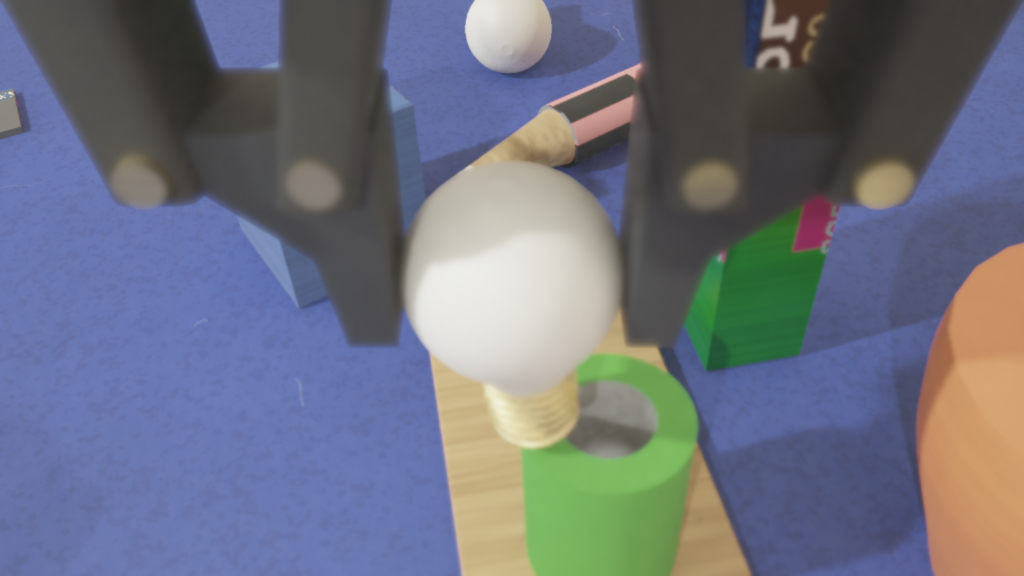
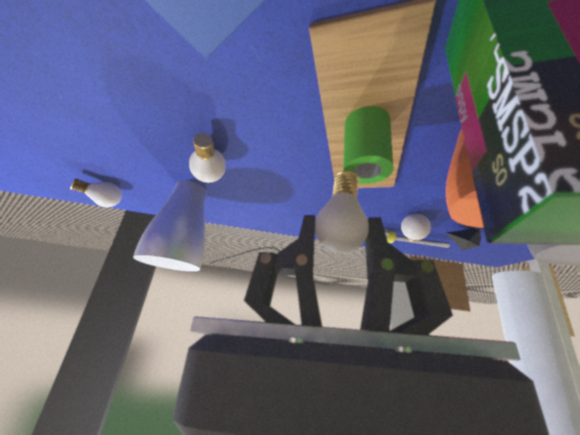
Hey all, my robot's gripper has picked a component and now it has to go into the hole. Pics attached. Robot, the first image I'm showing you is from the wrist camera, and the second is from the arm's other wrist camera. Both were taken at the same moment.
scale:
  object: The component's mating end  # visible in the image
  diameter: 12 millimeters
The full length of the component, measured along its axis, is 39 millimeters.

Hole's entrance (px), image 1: x=607, y=418
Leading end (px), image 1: x=534, y=411
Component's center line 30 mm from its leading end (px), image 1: x=508, y=252
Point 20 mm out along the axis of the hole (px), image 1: x=613, y=313
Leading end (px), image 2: x=347, y=176
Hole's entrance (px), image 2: x=367, y=171
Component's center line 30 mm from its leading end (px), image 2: x=340, y=233
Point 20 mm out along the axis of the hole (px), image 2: x=368, y=207
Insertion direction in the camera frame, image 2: [0.11, -0.91, 0.40]
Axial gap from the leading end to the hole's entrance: 3 mm
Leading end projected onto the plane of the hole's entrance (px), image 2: x=347, y=171
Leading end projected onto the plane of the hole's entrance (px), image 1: x=535, y=426
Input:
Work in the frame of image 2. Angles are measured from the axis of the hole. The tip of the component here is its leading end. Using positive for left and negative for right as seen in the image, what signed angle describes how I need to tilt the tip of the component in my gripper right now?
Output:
5°
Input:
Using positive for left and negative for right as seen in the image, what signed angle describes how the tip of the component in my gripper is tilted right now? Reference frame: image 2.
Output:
-5°
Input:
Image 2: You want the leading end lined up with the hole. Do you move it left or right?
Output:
Right
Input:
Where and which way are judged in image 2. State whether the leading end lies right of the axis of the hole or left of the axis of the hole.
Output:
Left
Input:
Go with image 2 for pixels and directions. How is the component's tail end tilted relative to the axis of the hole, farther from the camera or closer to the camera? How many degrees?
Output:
Farther, 4°
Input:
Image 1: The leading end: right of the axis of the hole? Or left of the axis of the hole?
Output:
Left
